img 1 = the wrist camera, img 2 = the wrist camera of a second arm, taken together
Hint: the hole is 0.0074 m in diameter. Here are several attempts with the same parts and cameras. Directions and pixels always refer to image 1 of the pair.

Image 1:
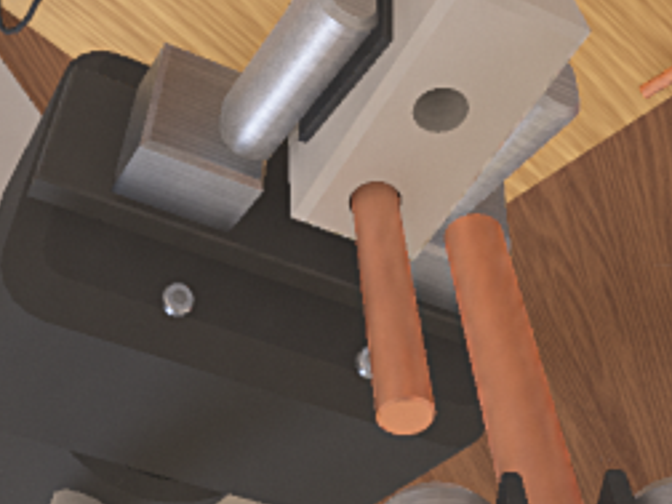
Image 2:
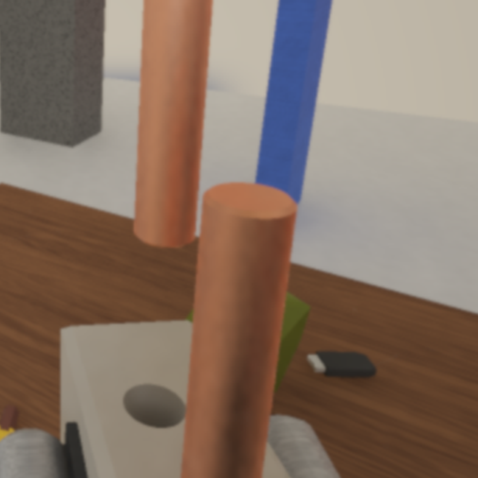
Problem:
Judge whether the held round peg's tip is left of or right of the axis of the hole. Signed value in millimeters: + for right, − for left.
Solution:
0.0
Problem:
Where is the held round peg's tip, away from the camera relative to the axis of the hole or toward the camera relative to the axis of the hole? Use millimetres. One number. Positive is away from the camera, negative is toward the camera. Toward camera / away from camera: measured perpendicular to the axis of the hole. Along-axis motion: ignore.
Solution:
0.0
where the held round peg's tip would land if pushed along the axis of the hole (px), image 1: (440, 110)

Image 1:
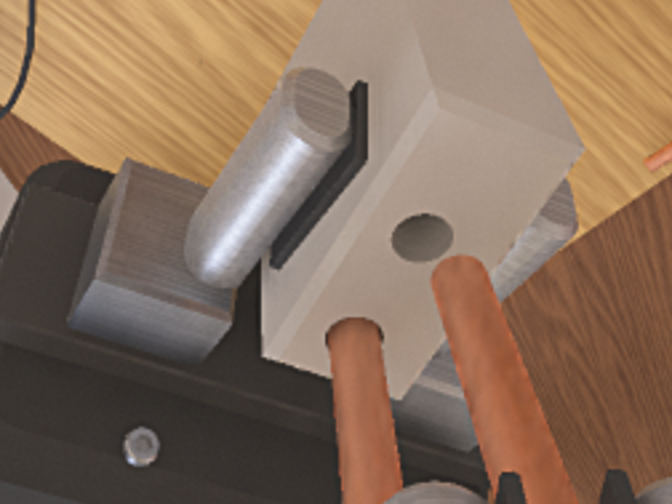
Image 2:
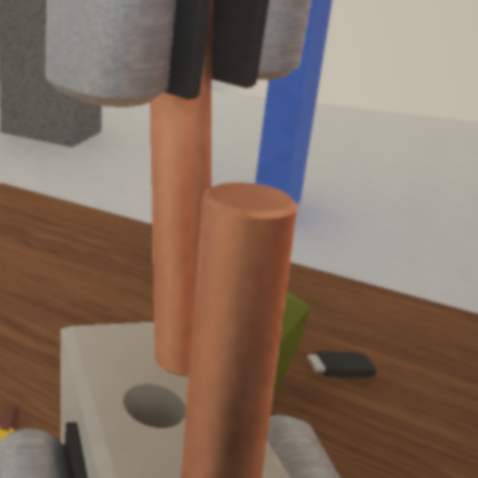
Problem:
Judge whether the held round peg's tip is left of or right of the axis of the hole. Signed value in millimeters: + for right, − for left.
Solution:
2.9
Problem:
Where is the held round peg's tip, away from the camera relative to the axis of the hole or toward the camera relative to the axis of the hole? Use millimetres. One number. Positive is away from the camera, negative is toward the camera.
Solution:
1.8
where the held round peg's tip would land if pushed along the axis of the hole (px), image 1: (449, 244)

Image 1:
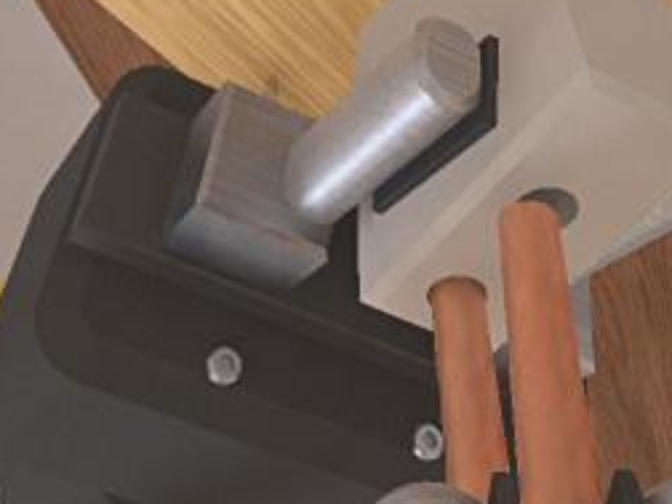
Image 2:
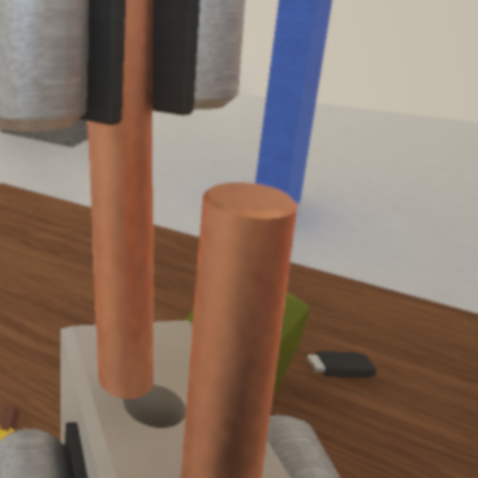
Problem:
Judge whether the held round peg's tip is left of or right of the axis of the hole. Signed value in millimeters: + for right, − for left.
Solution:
-2.2
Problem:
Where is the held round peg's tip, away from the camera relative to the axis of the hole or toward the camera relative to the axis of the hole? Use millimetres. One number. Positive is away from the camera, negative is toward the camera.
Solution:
-2.8
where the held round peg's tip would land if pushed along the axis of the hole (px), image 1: (522, 196)

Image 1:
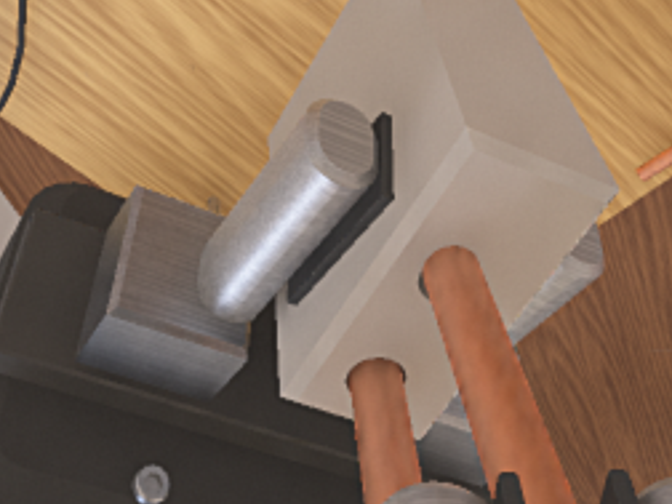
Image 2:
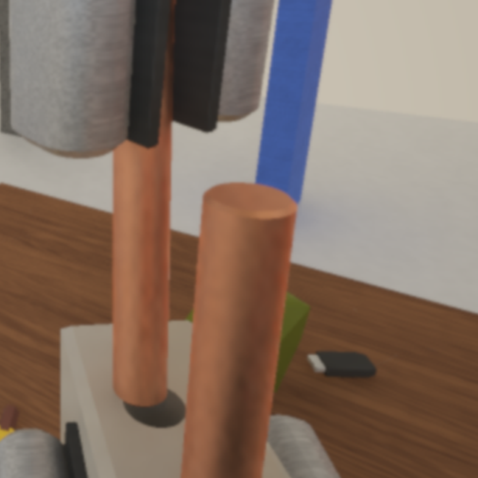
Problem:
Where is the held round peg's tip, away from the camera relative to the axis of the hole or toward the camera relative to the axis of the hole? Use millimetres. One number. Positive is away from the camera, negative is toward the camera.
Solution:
-2.2
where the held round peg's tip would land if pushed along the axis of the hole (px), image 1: (449, 264)

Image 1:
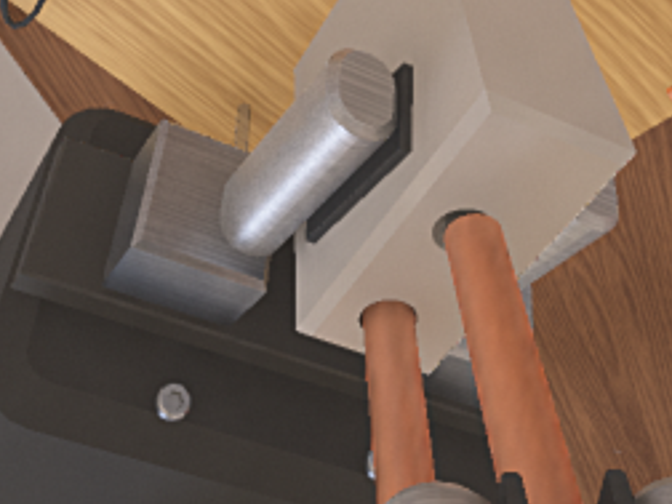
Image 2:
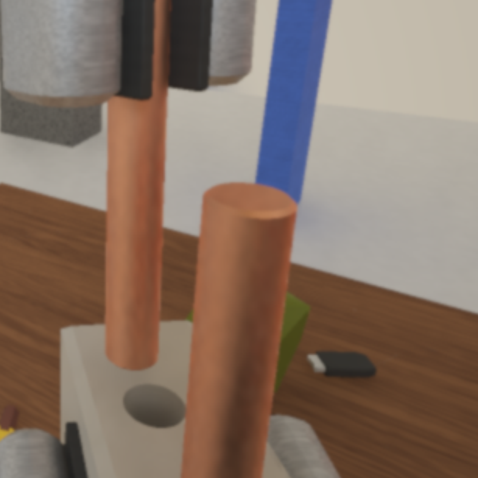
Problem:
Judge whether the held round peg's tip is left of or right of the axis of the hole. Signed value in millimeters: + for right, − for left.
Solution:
1.0
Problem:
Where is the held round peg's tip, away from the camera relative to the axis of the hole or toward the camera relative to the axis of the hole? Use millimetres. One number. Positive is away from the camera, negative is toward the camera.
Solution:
-4.1
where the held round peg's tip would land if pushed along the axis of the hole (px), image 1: (466, 205)
